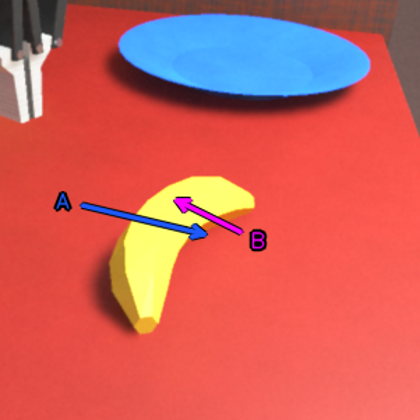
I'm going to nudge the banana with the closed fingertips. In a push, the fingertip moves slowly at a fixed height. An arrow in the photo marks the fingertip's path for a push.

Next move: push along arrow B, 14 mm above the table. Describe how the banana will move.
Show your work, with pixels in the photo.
The push goes from (240, 231) to (177, 200).
In the photo, it goes mostly left.
The center of mass is at (171, 232).
The push's line passes above the center of mass.
Pushing left, above the center of mass, turns it counterclockwise.
Answer: It slides, and turns counterclockwise by about 35° (seen from above).
